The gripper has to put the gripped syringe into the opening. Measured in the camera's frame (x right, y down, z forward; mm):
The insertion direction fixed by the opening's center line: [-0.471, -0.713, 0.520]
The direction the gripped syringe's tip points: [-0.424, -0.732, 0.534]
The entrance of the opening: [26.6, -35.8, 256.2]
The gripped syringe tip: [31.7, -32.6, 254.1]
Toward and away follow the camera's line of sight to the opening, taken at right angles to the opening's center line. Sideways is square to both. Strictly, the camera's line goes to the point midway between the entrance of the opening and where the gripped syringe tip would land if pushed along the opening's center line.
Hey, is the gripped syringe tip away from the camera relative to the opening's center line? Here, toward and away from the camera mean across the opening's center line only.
yes
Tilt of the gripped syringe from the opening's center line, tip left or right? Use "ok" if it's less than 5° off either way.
ok
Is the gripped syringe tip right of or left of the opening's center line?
right
